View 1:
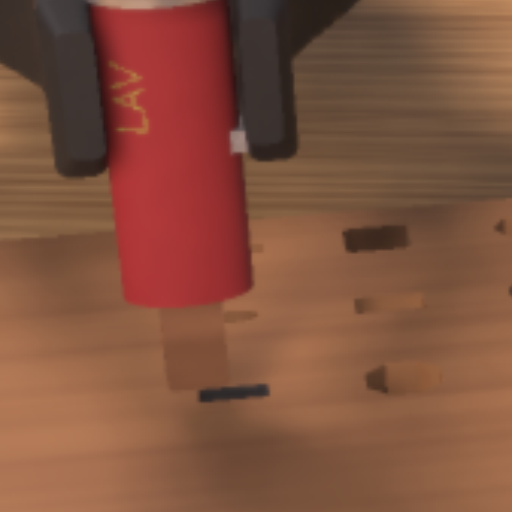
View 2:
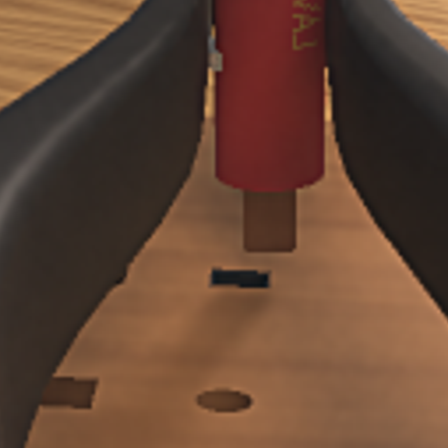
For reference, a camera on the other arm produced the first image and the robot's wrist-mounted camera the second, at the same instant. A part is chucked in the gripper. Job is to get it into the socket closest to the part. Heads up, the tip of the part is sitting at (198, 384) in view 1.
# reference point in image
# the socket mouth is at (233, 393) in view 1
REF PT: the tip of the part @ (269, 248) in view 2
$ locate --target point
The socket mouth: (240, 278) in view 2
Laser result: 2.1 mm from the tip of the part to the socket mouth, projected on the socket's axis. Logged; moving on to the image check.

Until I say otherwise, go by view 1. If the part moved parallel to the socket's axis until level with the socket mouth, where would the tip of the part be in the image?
(201, 407)
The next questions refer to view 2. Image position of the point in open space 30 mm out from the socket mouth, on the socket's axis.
(241, 0)
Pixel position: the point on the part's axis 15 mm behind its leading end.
(269, 113)
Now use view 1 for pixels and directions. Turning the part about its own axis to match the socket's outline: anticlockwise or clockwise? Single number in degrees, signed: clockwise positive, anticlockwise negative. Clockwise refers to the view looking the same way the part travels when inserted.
5
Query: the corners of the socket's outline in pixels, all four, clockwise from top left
(202, 391), (265, 385), (265, 395), (202, 400)
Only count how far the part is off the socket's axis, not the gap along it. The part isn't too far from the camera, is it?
No, it isn't.
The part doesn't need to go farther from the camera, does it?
Yes, it does.
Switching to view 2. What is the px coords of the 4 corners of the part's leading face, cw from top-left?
(246, 243), (292, 243), (292, 252), (246, 253)
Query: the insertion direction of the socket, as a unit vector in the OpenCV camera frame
[-0.01, 0.92, 0.38]
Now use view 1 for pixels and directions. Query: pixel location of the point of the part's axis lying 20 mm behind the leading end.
(175, 156)
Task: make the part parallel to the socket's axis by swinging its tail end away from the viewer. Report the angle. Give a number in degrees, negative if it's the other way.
1
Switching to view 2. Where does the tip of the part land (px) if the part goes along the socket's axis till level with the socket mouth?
(269, 265)
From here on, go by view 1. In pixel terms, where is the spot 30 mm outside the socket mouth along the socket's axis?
(196, 46)
